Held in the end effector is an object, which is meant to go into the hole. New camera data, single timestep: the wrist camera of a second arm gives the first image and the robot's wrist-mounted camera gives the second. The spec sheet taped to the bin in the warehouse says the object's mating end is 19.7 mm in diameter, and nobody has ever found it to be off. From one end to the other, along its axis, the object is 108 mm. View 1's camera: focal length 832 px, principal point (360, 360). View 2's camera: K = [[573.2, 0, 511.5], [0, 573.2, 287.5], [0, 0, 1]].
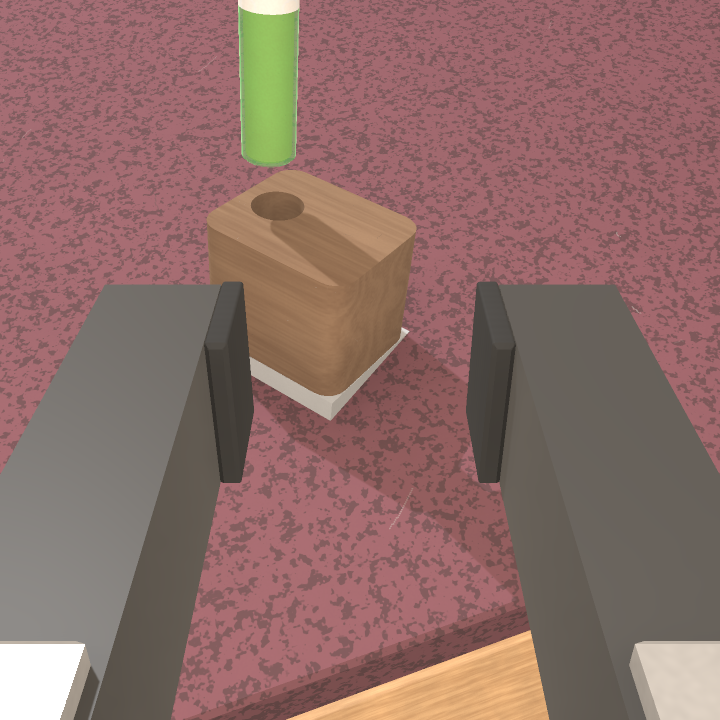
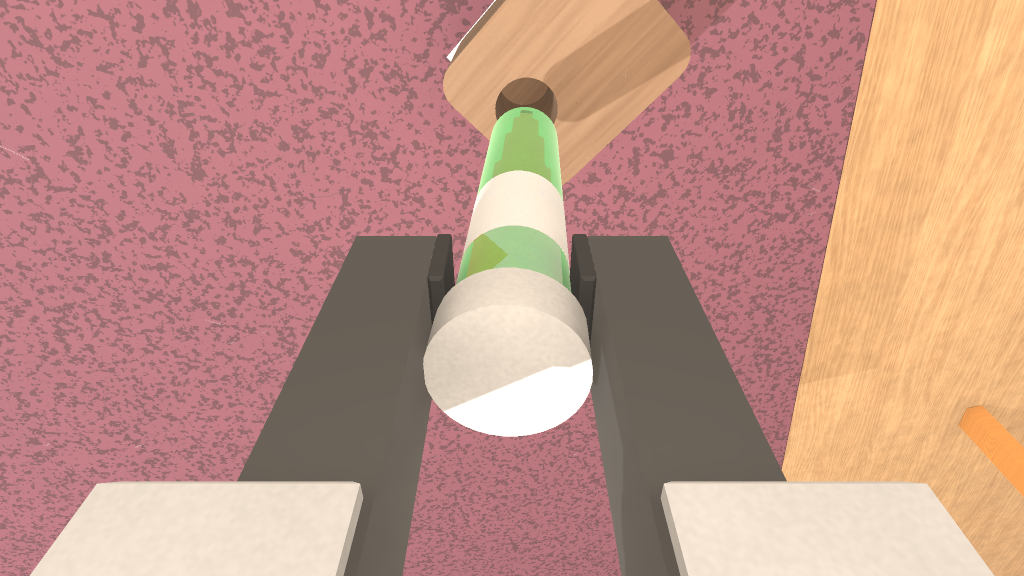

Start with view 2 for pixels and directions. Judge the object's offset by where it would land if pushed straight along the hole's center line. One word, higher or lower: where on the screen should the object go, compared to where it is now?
higher
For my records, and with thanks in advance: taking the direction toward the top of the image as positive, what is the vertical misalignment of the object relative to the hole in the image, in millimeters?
-3.4 mm
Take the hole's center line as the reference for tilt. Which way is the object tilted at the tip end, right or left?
Right
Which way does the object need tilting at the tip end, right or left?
Left
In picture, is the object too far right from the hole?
No
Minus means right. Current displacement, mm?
1.0 mm
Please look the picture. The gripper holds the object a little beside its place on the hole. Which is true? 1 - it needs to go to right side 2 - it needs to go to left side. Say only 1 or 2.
1
